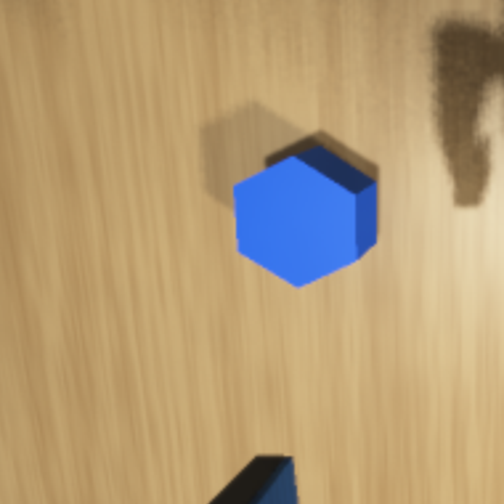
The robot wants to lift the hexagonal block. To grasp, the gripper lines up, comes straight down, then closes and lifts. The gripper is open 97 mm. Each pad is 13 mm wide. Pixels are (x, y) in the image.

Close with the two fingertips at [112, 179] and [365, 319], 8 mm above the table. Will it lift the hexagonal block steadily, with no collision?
No.
